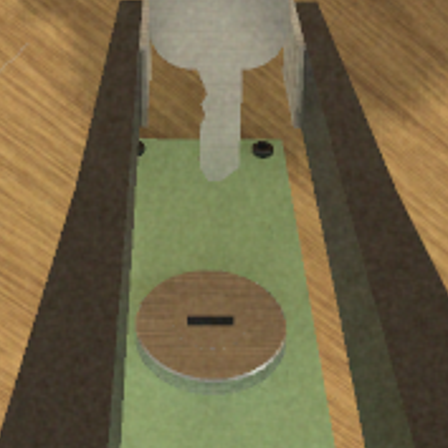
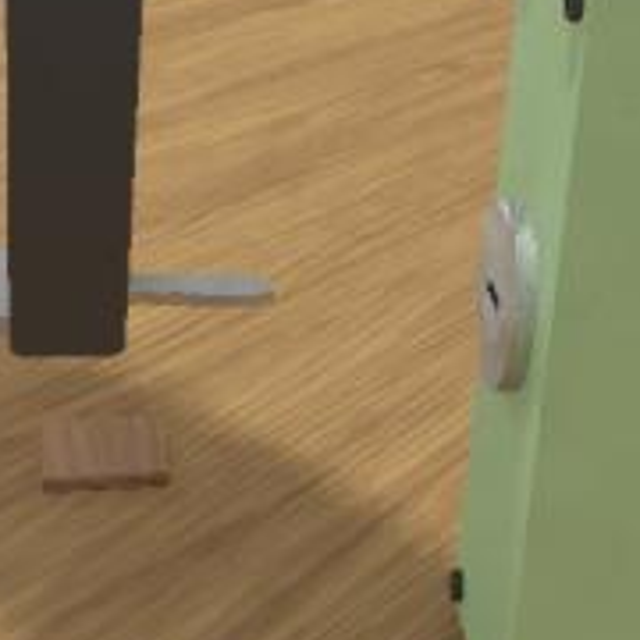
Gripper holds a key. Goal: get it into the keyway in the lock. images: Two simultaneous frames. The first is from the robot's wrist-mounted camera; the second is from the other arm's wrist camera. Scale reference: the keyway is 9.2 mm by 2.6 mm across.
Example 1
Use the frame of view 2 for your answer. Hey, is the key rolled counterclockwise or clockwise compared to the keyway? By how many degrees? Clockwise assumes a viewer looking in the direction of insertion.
0°
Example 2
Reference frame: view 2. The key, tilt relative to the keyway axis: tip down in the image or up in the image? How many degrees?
0°
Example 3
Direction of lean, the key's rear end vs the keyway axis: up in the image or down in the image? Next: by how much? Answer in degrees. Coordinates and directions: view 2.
0°
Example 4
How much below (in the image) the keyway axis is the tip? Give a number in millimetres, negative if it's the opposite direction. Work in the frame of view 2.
0
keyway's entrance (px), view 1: [210, 320]
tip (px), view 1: [214, 177]
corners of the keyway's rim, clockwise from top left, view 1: [187, 315], [233, 316], [234, 325], [187, 325]
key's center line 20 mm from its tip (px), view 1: [216, 83]
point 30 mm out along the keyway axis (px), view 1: [214, 194]
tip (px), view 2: [272, 293]
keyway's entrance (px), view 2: [493, 294]
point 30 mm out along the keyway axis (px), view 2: [297, 292]
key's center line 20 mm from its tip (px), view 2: [133, 292]
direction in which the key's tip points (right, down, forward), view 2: [0.96, 0.03, 0.28]
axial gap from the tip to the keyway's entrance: 34 mm
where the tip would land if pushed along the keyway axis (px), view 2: [493, 295]
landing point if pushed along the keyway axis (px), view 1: [210, 320]
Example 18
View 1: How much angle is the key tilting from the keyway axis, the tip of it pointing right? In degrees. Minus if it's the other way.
0
